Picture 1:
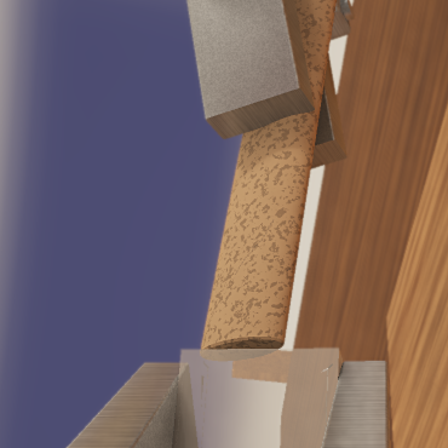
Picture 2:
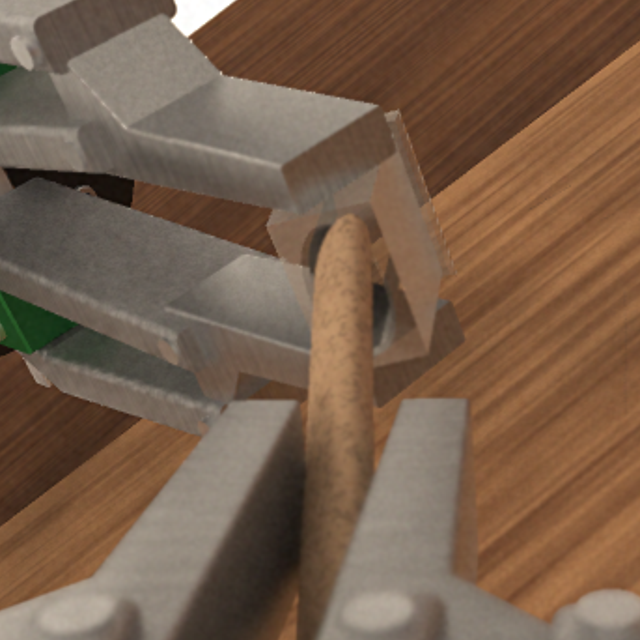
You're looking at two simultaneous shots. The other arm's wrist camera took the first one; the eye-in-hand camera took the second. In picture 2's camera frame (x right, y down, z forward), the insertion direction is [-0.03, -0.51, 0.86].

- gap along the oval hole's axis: 2 mm
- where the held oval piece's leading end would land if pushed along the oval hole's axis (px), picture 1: (239, 365)
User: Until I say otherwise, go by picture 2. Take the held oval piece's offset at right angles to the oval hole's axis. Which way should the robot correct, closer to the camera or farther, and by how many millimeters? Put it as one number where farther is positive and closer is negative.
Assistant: +4 mm
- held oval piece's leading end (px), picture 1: (241, 350)
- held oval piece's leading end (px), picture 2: (342, 268)
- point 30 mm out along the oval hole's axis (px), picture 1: (279, 182)
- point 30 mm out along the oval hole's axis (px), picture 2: (309, 434)
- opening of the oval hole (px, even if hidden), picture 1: (268, 363)
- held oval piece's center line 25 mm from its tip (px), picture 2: (340, 390)
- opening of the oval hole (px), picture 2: (349, 292)
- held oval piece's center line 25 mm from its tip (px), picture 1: (265, 210)
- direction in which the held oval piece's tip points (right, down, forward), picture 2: [-0.15, -0.54, 0.83]
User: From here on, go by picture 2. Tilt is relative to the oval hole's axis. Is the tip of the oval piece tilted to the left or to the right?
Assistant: The tip is tilted to the left.
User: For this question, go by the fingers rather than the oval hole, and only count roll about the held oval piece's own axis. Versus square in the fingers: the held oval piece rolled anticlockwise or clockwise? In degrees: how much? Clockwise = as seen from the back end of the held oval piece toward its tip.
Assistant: 15° clockwise
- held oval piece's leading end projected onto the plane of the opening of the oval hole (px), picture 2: (345, 259)
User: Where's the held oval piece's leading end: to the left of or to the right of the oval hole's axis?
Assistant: left
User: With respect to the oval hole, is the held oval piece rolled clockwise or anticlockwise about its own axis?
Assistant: clockwise
